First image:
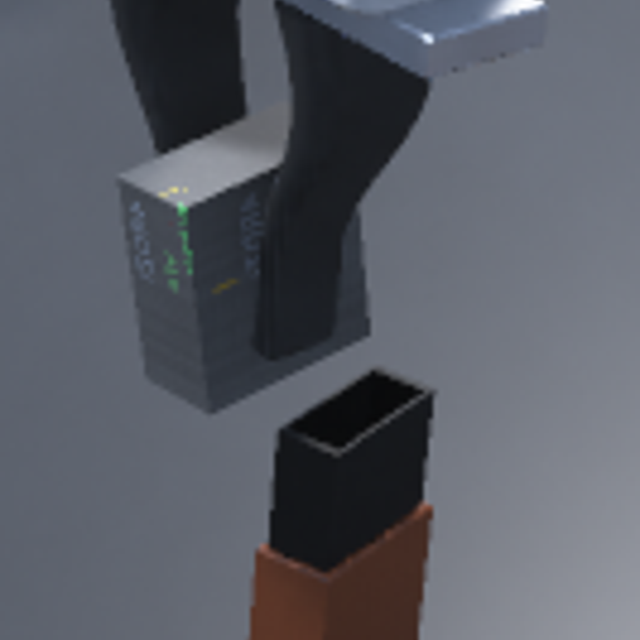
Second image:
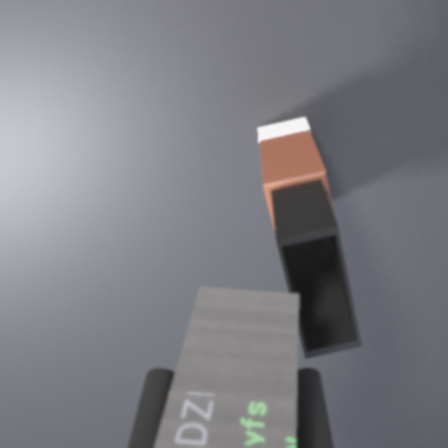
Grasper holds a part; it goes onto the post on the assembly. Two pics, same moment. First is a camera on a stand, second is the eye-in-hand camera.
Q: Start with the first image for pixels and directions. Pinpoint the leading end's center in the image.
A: (258, 358)

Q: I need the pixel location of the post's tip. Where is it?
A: (357, 409)

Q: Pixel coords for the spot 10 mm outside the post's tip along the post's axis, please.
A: (362, 351)

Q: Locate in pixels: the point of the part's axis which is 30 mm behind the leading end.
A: (237, 180)

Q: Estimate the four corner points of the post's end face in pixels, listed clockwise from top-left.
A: (276, 430), (375, 364), (435, 388), (337, 456)

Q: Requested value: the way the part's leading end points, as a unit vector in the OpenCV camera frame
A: [0.13, 0.81, 0.58]

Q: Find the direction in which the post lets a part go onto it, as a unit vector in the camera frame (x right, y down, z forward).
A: [-0.03, 0.81, 0.59]

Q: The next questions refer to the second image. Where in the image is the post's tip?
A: (320, 295)

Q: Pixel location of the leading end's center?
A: (246, 358)

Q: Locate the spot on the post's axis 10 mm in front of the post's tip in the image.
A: (329, 333)

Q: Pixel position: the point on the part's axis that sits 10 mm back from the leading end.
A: (239, 411)

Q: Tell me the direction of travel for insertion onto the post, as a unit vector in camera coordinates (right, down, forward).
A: [-0.06, -0.31, 0.95]

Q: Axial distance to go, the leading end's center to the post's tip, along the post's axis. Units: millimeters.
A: 5.3 mm

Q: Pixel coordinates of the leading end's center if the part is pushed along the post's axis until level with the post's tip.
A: (246, 337)

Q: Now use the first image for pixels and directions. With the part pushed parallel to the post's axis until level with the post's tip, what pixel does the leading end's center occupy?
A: (256, 389)

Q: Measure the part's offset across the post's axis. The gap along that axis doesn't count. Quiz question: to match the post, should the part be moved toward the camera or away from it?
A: Toward it

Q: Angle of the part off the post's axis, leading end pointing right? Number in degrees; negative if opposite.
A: 10

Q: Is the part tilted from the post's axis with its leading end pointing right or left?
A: Right

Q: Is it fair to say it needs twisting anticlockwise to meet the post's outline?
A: Yes

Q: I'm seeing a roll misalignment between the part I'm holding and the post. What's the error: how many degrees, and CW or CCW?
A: 15° CW
